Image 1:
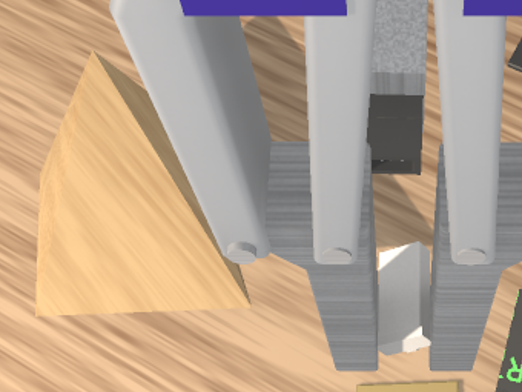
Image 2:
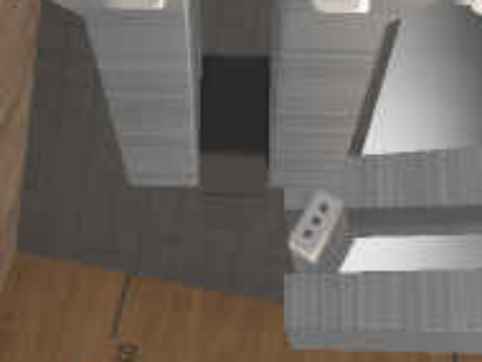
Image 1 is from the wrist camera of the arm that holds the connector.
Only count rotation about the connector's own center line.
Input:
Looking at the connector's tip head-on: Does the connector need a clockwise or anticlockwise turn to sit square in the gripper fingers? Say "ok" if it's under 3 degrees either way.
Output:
Anticlockwise
